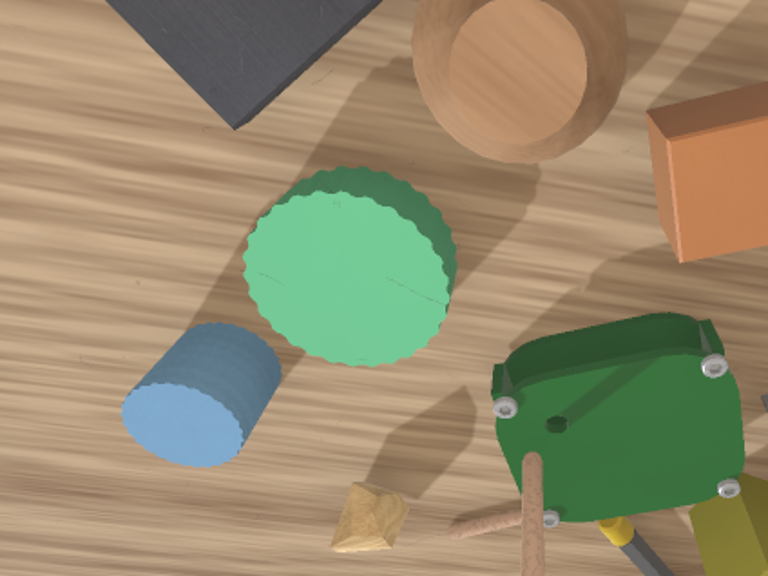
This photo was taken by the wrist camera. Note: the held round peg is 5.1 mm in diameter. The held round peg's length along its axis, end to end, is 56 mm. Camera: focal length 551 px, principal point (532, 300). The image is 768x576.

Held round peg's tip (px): (532, 454)
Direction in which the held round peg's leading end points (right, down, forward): [0.00, -0.53, 0.85]
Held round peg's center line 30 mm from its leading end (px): (532, 560)
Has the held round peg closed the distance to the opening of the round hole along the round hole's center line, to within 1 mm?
No
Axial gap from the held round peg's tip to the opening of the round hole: 3 mm
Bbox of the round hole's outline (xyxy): [545, 416, 568, 433]
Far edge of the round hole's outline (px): (557, 433)
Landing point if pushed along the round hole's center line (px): (532, 444)
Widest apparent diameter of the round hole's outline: 24 px
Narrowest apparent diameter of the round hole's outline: 17 px
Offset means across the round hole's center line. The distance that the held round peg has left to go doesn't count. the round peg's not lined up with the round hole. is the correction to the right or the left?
to the right
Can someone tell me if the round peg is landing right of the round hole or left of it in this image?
It's landing left of it.
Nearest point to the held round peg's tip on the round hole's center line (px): (557, 434)
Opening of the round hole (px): (556, 425)
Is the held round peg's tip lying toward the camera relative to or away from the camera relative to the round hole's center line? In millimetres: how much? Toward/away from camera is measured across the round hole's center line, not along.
Away, 7 mm
